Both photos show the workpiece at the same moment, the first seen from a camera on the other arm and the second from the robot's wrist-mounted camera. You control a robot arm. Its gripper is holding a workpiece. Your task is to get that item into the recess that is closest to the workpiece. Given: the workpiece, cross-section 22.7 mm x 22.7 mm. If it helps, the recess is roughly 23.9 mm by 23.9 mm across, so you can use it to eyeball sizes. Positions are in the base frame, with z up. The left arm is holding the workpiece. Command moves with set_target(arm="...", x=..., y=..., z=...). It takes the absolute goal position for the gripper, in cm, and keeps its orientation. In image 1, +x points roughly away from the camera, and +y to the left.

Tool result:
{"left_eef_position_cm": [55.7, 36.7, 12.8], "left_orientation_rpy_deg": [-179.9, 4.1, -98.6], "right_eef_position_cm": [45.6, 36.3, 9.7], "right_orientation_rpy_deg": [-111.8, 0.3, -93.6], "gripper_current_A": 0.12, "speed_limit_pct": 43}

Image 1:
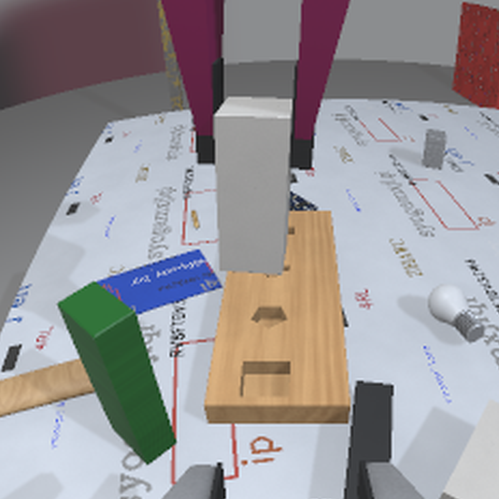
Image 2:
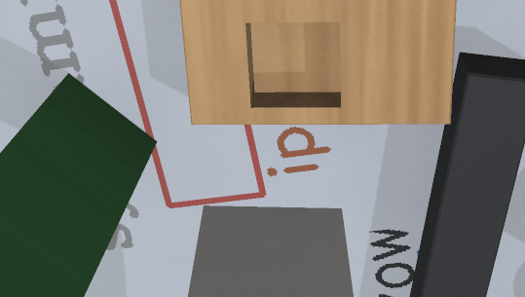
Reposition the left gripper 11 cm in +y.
set_target(arm="left", x=55.7, y=47.7, z=12.8)

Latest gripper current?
0.12 A
